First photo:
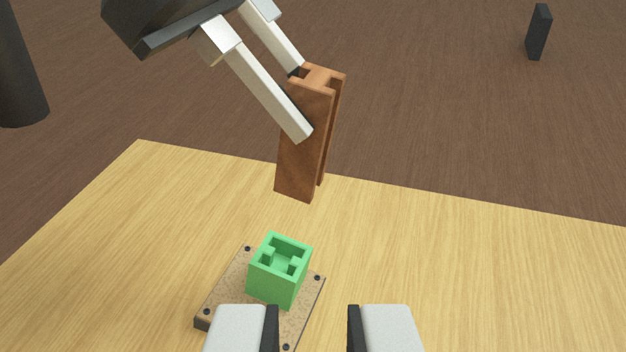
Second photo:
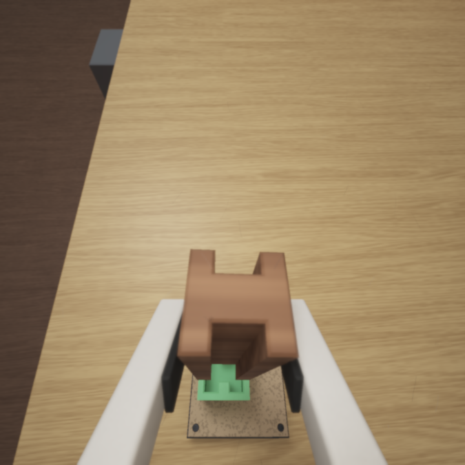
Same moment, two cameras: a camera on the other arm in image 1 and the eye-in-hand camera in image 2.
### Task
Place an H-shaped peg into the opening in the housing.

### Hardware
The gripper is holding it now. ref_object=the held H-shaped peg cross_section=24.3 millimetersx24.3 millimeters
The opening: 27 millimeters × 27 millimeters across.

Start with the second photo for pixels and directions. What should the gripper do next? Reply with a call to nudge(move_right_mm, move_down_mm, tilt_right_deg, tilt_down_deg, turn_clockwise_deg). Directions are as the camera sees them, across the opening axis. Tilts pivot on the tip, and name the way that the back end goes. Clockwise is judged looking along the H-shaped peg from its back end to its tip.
nudge(0.4, 0.9, -2, -1, 0)

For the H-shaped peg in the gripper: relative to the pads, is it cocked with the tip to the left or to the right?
left
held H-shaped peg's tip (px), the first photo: (298, 186)
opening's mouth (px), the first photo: (282, 255)
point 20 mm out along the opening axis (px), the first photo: (286, 237)
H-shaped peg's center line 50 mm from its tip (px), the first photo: (309, 122)
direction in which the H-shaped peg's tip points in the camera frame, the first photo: [-0.15, 0.73, 0.67]
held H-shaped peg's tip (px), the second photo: (223, 351)
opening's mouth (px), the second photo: (224, 369)
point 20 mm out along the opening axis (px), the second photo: (224, 366)
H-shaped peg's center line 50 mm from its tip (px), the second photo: (230, 327)
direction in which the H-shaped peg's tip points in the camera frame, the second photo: [-0.07, 0.57, 0.82]
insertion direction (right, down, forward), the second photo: [-0.03, 0.59, 0.81]
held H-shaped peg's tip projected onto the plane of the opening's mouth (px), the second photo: (223, 368)
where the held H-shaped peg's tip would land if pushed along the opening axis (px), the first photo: (283, 255)

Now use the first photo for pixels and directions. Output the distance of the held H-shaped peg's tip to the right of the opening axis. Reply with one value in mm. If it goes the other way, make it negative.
1.0

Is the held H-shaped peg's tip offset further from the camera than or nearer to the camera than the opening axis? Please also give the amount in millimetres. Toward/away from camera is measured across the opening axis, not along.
further, 0.1 mm
